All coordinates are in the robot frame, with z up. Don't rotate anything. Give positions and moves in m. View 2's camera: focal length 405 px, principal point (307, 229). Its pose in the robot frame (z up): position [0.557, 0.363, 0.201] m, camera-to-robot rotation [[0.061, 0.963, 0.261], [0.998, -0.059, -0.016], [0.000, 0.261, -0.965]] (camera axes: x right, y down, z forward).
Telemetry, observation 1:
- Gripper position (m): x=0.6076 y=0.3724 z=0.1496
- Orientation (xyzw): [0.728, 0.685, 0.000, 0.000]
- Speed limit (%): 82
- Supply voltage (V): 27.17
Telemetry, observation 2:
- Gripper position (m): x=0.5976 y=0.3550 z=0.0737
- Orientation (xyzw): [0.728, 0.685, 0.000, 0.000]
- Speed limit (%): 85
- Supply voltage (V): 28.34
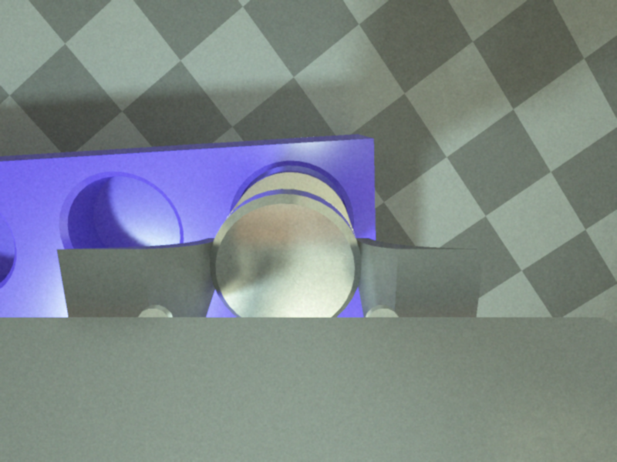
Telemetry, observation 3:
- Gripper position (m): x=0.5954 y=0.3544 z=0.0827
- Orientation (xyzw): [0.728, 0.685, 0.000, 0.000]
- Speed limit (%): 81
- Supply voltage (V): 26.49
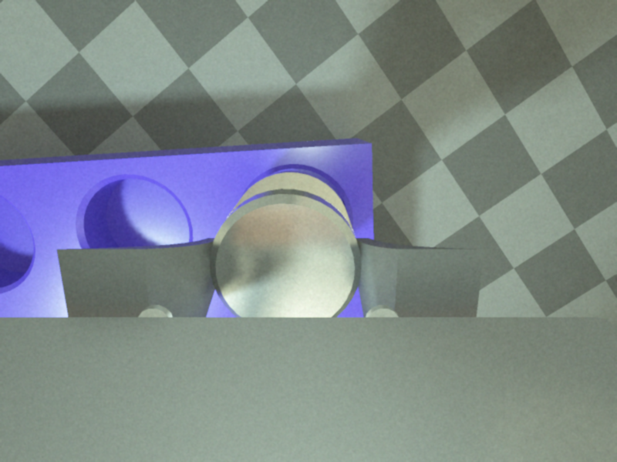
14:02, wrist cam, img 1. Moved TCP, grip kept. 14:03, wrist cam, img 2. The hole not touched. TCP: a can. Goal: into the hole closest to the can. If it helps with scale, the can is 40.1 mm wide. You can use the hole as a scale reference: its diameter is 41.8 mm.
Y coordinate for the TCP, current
0.3544

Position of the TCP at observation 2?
x=0.5976 y=0.3550 z=0.0737

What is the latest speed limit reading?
81%
